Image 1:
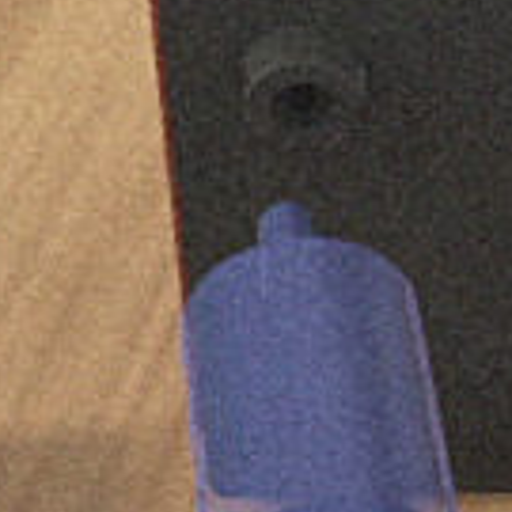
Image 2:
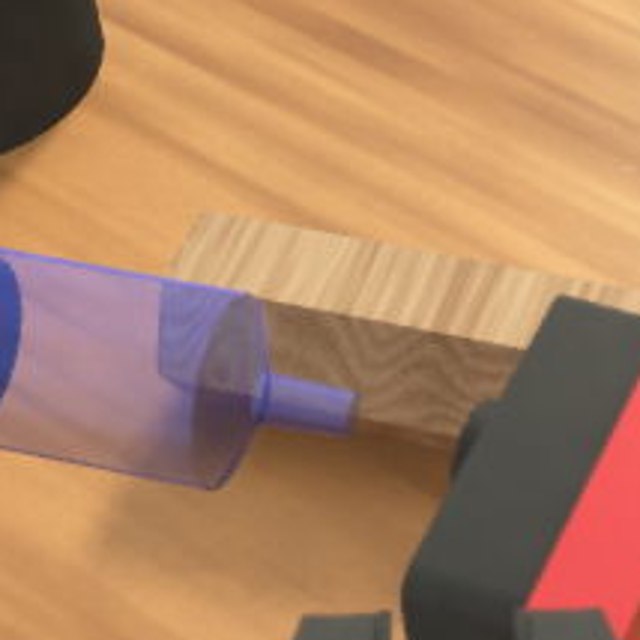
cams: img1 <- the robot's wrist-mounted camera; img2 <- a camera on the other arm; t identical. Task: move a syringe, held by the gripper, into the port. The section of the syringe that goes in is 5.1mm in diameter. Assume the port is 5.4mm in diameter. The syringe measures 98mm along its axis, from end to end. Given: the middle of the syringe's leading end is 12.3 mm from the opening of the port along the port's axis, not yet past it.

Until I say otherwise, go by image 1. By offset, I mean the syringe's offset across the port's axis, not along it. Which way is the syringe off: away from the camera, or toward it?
away
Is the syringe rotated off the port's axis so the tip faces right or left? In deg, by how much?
6° left
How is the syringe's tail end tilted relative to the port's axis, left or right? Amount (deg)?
6° right
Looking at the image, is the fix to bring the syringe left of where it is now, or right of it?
The fix is to bring it right.
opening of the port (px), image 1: [302, 107]
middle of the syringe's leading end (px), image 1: [284, 221]
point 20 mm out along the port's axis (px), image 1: [301, 274]
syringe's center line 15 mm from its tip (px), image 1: [304, 353]
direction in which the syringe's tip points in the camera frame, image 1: [-0.16, -0.75, 0.65]
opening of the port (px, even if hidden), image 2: [471, 451]
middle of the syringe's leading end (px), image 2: [353, 415]
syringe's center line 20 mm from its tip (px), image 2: [148, 376]
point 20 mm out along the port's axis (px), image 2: [268, 393]
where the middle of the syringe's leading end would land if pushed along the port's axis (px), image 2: [478, 450]
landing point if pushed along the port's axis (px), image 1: [286, 121]
